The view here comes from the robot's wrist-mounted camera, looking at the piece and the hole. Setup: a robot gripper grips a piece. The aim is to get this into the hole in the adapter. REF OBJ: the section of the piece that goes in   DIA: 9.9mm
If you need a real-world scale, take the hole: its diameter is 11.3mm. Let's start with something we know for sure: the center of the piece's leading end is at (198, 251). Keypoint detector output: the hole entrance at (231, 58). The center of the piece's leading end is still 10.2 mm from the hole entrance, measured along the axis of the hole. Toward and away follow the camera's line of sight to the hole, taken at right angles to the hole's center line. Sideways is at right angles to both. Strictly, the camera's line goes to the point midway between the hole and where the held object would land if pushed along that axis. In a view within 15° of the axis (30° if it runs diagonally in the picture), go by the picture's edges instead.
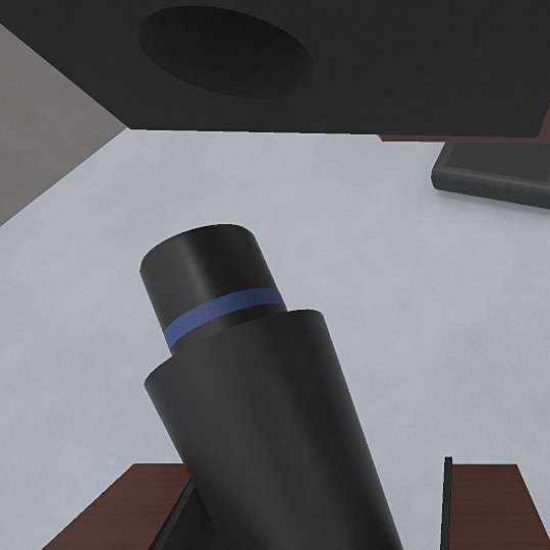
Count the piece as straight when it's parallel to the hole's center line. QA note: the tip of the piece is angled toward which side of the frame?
Left
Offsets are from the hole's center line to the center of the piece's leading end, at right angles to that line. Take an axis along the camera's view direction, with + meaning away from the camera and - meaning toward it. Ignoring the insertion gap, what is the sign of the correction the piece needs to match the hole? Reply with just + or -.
-
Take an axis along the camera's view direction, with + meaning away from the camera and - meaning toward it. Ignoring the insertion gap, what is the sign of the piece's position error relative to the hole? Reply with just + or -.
+
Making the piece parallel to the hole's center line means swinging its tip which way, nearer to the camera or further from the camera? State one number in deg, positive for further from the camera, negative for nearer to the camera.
-14
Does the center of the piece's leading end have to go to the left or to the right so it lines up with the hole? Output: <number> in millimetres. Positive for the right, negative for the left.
1.1
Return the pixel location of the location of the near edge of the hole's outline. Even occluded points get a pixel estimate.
(237, 11)
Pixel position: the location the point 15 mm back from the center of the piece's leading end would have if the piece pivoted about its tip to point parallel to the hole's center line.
(182, 424)
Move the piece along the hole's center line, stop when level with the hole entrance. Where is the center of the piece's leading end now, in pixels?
(208, 145)
